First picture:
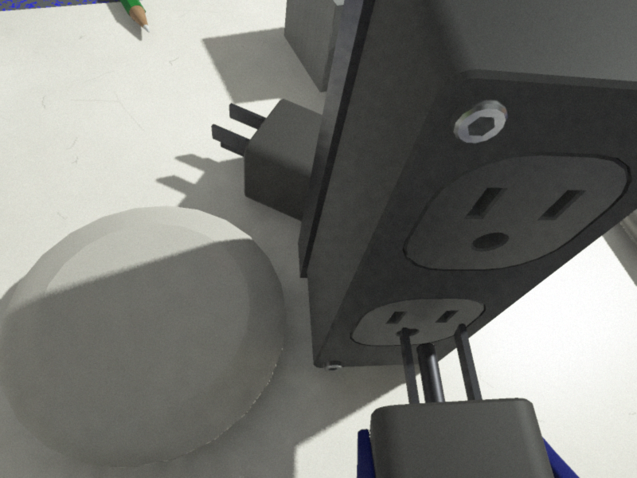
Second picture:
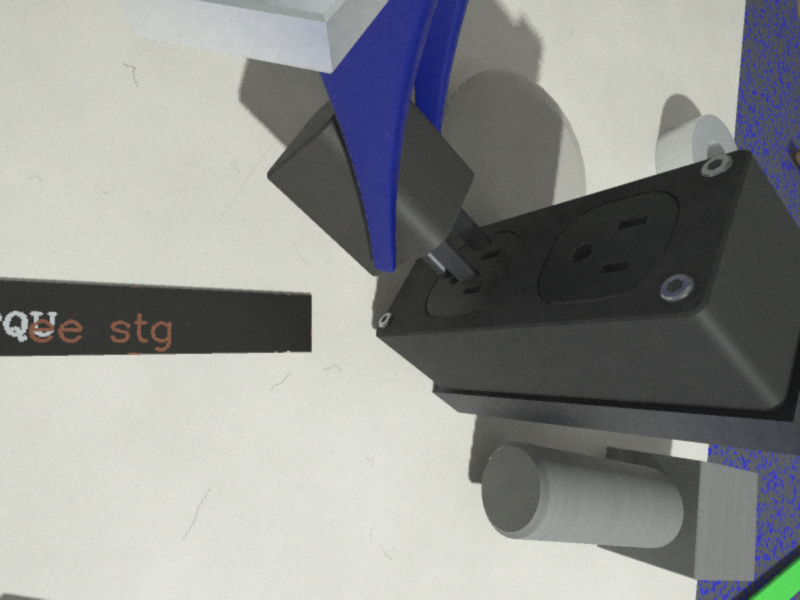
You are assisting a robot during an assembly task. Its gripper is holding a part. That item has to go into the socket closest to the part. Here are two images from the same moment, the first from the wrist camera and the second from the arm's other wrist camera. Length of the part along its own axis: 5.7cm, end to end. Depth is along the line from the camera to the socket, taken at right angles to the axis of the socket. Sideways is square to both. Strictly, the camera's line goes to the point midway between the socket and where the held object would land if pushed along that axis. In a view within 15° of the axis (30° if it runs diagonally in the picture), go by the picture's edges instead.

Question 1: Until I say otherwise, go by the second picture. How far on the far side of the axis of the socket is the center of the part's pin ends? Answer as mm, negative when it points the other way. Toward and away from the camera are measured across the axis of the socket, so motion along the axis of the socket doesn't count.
-3
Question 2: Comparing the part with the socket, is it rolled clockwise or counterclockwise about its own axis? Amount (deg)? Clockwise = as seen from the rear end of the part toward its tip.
Counterclockwise, 13 deg
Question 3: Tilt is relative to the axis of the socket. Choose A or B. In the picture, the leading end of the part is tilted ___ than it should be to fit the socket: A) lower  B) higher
A
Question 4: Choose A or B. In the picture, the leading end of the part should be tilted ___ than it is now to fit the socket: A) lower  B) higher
B
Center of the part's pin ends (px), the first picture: (428, 337)
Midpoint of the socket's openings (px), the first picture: (414, 324)
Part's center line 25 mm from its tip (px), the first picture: (448, 452)
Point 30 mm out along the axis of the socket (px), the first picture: (440, 457)
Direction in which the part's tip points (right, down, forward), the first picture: [-0.04, -0.84, 0.53]
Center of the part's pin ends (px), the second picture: (464, 267)
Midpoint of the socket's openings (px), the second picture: (469, 273)
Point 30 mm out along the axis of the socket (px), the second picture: (398, 206)
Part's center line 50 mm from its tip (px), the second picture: (338, 137)
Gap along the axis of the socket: 4 mm
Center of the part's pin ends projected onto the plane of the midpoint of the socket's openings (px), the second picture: (473, 277)
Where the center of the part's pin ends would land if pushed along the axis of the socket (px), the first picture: (424, 320)
